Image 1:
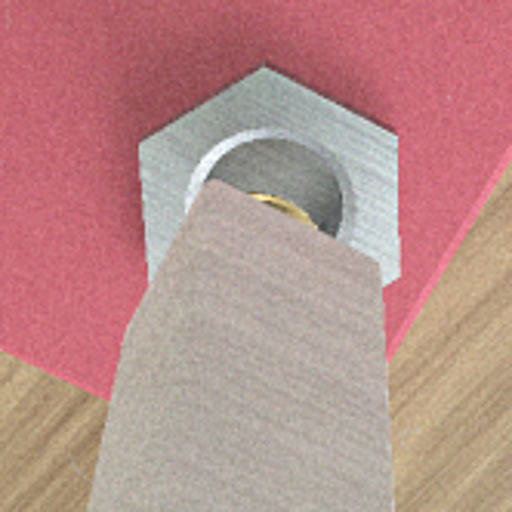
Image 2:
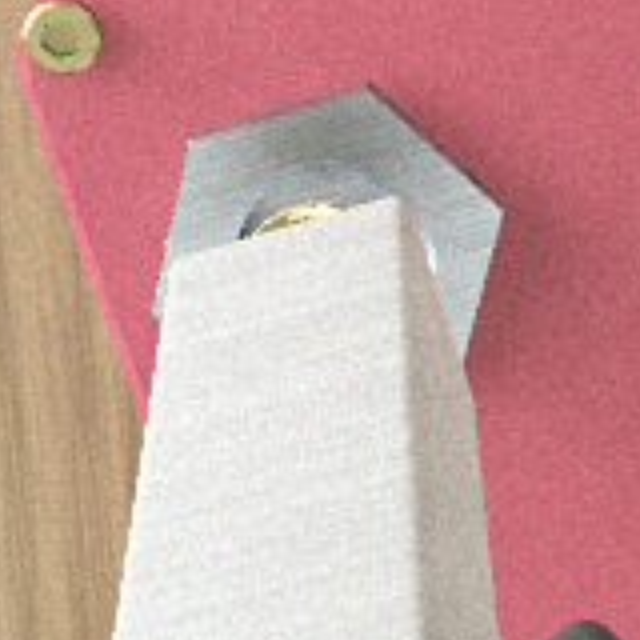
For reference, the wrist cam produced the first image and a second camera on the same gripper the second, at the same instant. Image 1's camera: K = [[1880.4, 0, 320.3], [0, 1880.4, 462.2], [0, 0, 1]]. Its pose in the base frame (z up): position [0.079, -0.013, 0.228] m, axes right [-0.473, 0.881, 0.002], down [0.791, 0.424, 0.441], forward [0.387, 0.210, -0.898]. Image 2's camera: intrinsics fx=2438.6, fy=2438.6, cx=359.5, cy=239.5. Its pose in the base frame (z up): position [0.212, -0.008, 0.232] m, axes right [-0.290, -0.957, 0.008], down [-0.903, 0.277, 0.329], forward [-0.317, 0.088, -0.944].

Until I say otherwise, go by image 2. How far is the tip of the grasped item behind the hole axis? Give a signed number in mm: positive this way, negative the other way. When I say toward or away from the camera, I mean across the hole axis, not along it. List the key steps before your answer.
Image 2: leading end at (324, 284), hole at (326, 262)
Image 1: leading end at (255, 260), hole at (270, 211)
Let g be the gap along the axis, d the offset away from image 2's camera, and s the offset to the right in image 2
s ≈ -0.1 mm
In image 2 it looks 1.9 mm out along the axis: 0.34 g + 0.94 d = 1.9
In image 1 it looks 5.3 mm out along the axis: 0.32 g - 0.71 d - 0.63 s = 5.3
Solving: g = 11.6 mm, d = -2.2 mm
Final answer: -2.2
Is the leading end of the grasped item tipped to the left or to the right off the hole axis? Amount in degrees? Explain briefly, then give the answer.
Leading end at (324, 284)
50 mm back along its center line: (320, 545)
If it were straight, that would be at (320, 545)
The difference has a component of 0.1 px to the right
At about 15.07 px/mm, that's 0.1 / 15.07 = 0.0 mm
Its back end leans asin(0.0 / 50) = 0° that way
Final answer: 0°
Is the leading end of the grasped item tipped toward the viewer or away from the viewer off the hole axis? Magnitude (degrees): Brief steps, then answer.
If it were straight, the grasped item would be seen about 20° from end-on
It's seen about 20° from end-on
Its back end leans 20 - 20 = 0°
Final answer: 0°
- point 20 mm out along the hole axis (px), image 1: (266, 274)
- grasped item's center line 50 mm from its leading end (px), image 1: (238, 464)
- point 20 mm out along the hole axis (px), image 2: (325, 343)
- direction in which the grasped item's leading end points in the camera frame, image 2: [-0.01, -0.33, 0.94]
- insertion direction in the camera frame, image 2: [-0.01, -0.33, 0.94]
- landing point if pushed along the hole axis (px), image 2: (325, 240)
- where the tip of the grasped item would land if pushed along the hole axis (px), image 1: (258, 225)
